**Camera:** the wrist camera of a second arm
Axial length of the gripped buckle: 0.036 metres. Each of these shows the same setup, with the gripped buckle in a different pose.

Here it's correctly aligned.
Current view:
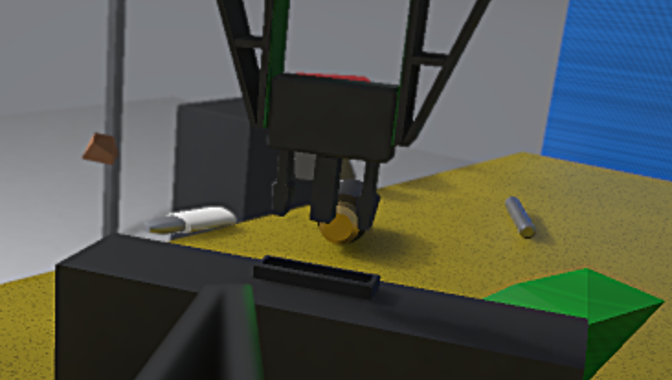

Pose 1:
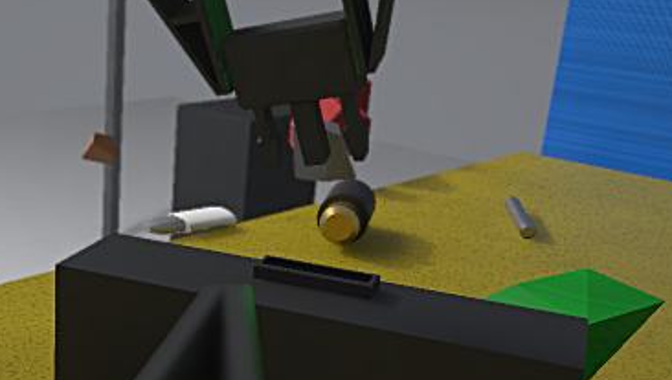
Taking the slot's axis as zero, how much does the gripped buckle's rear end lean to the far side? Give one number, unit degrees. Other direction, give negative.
-13
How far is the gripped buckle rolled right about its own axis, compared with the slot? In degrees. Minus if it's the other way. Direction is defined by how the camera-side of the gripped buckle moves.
0
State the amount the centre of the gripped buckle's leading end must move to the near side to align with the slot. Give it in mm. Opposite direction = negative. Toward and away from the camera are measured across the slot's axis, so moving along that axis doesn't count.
-0.9
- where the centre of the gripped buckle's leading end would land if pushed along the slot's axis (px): [307, 269]

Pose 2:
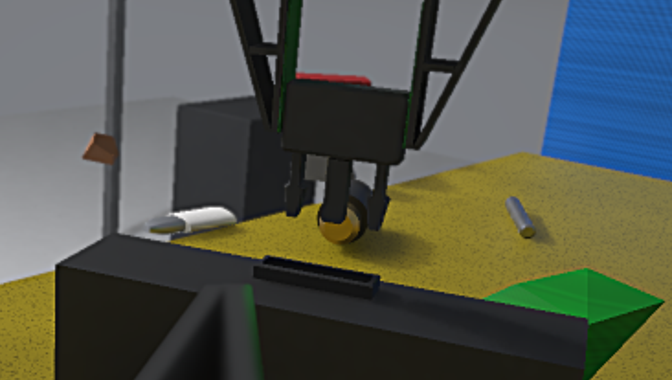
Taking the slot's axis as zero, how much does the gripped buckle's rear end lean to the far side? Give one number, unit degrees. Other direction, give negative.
1
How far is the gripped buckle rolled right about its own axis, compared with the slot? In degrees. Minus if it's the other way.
2
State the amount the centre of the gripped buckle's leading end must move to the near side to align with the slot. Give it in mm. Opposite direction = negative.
8.5
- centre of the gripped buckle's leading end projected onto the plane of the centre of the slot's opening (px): [328, 260]

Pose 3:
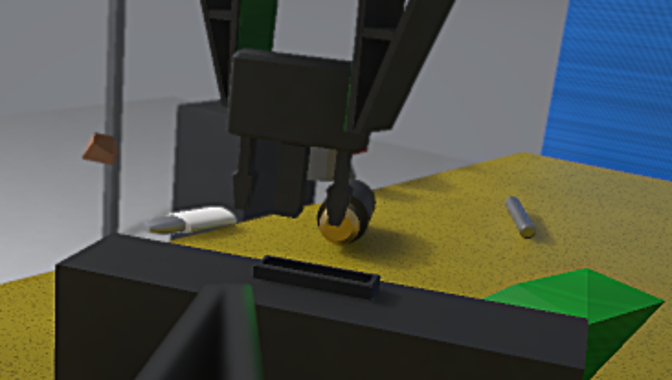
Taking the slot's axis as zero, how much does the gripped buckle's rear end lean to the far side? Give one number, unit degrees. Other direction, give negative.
-3
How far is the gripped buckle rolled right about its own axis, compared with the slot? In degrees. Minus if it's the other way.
3
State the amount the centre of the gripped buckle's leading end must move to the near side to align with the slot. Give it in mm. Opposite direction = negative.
-25.5
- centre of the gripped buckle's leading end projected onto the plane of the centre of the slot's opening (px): [280, 299]
